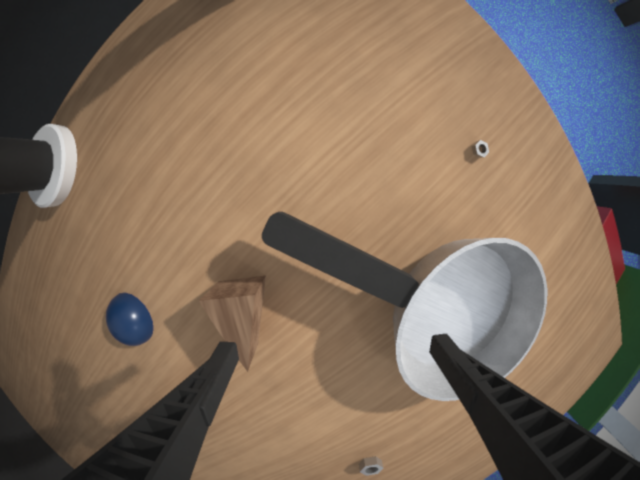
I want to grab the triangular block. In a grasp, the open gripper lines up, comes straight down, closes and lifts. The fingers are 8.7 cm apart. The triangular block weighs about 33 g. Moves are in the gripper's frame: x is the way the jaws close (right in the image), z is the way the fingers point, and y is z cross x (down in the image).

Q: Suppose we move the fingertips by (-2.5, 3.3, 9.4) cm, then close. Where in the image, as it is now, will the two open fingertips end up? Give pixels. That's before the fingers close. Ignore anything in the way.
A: (244, 320) and (352, 320)

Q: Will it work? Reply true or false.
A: false
